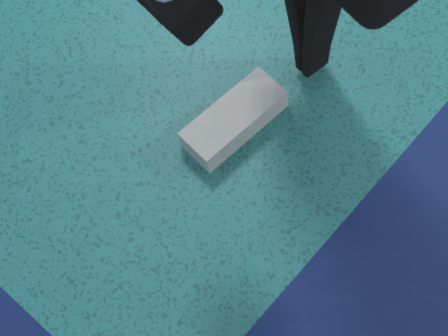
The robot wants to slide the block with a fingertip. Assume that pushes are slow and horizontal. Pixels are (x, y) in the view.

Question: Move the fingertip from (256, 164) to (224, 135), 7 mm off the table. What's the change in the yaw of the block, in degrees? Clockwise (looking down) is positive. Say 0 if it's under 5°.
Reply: 20
